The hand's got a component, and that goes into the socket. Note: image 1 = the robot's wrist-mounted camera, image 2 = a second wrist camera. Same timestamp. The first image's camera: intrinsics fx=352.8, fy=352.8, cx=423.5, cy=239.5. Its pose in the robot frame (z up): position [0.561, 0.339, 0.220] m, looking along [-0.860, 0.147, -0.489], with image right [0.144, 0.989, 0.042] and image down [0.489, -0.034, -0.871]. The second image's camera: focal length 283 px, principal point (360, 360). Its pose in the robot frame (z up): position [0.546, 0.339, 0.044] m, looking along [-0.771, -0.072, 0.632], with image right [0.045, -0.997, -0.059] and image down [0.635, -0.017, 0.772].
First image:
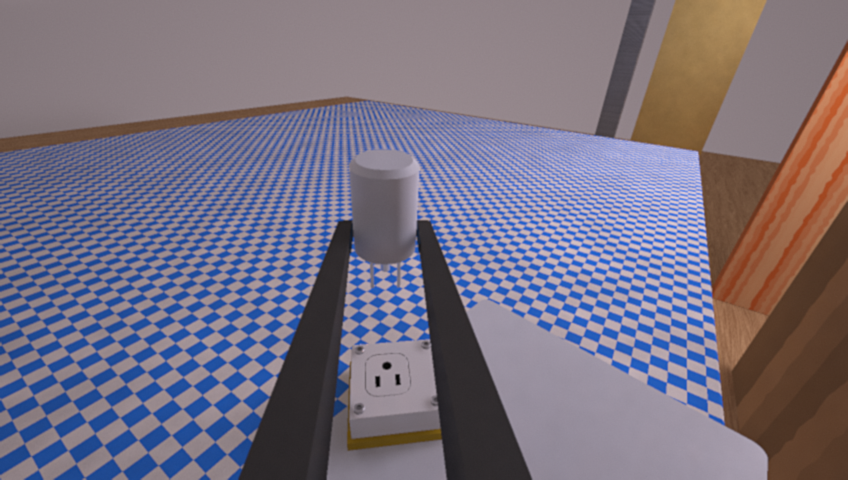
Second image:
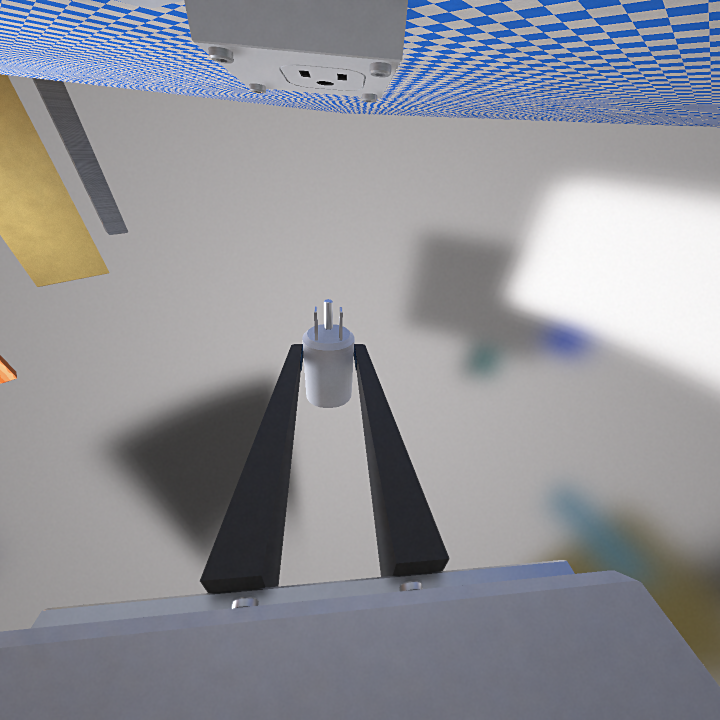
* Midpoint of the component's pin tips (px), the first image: (385, 277)
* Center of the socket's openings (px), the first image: (387, 373)
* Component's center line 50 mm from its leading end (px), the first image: (384, 187)
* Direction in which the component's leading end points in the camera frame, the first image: [-0.05, 0.83, 0.56]
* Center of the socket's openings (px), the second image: (324, 79)
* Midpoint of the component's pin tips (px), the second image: (328, 305)
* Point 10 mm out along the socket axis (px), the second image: (324, 115)
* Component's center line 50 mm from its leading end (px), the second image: (329, 380)
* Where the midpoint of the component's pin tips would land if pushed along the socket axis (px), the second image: (326, 76)
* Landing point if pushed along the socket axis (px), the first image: (386, 378)
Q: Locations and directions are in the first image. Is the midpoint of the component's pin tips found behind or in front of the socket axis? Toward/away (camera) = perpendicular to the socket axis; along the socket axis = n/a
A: In front
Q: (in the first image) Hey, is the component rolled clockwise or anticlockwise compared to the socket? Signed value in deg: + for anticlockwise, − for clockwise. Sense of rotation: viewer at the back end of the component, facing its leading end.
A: -3
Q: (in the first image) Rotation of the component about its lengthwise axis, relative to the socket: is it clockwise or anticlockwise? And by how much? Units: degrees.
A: Clockwise, 3°
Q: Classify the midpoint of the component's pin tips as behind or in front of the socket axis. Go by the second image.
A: In front
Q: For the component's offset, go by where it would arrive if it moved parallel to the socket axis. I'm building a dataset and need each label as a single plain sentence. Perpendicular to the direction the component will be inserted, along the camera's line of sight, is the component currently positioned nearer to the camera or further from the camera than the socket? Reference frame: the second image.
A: It is positioned nearer to the camera.
